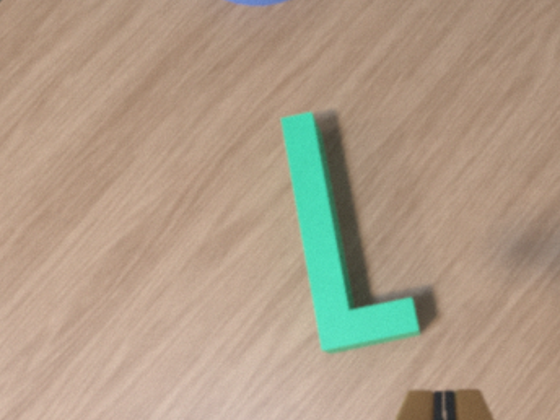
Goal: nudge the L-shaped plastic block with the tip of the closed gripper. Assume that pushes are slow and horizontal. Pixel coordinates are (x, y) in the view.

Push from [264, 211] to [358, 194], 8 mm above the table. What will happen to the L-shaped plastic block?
It slides, and turns clockwise by about 40° (seen from above).
